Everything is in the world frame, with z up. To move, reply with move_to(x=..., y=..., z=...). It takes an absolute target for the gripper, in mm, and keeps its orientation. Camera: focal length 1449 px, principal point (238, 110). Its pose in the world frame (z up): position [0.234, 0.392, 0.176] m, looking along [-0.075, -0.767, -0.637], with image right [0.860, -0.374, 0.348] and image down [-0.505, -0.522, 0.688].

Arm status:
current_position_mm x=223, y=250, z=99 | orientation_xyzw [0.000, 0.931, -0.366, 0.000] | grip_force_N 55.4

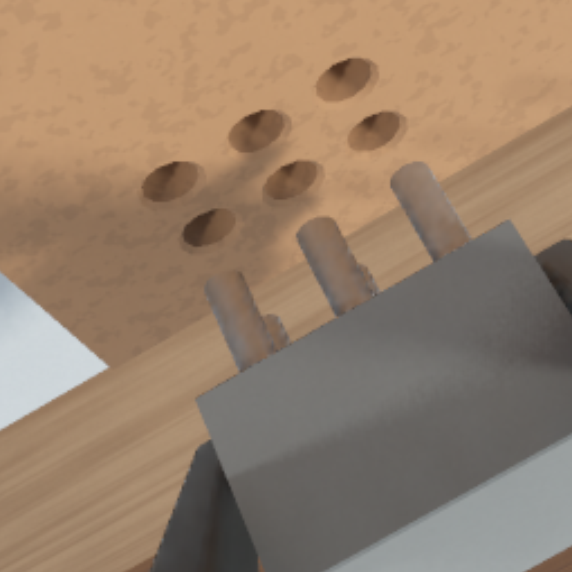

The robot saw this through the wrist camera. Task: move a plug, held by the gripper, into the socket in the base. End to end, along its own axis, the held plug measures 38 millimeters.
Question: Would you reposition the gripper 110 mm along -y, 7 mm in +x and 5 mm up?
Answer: move_to(x=230, y=140, z=104)
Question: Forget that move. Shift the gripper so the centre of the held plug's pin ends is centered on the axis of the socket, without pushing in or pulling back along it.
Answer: move_to(x=222, y=250, z=99)
